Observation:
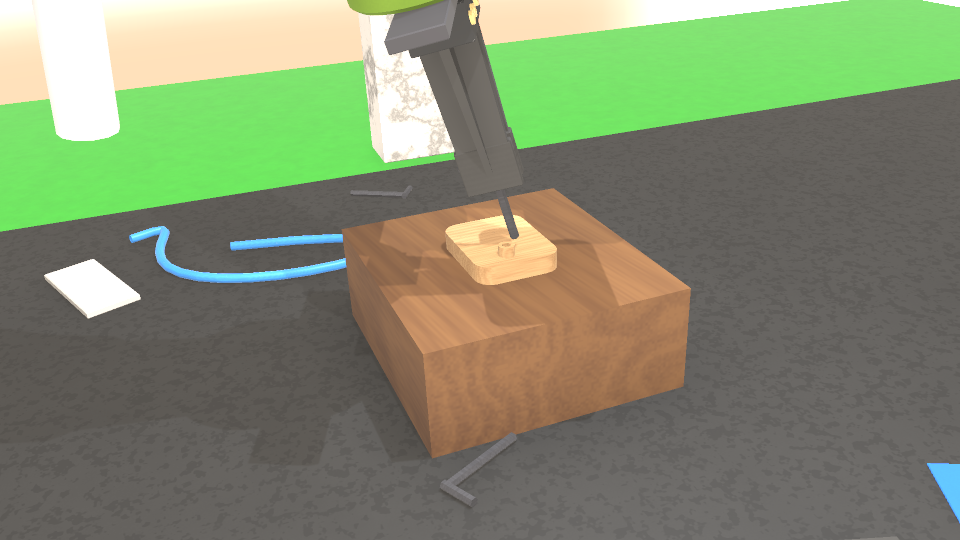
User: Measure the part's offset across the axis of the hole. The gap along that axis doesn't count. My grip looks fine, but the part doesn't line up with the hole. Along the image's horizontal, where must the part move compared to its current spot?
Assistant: To the left of it.
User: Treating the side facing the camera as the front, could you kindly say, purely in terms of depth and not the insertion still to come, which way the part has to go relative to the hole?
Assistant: Toward the front
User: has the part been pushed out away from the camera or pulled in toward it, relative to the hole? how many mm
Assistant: pushed out away from the camera, 7.0 mm
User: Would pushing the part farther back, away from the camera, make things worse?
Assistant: Yes
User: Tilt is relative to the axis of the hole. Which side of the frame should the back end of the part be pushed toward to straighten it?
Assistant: Right
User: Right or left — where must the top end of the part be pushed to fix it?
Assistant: It must be pushed to the right.
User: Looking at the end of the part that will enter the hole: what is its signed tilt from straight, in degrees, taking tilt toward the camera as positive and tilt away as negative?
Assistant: -8.6°
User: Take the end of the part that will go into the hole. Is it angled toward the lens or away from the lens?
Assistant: Away from the lens
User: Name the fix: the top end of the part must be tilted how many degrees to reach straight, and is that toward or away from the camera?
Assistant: 8.6 degrees away from the camera
